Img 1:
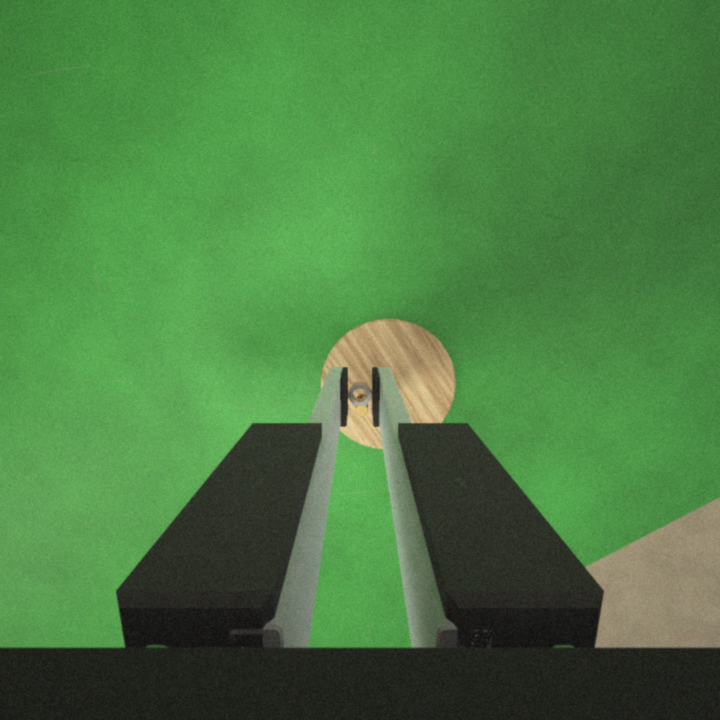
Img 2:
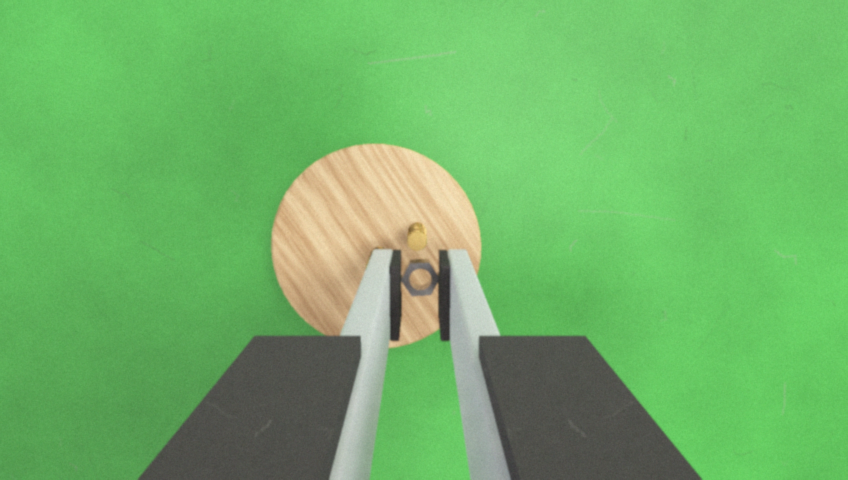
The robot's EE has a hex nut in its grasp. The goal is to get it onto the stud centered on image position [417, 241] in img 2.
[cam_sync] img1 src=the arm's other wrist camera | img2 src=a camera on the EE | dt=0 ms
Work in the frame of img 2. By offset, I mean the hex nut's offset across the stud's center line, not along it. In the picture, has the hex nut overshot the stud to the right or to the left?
It has overshot to the right.
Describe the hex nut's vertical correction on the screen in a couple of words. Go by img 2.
Move it up
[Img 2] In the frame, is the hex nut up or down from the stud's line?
It's down from the line in the frame.
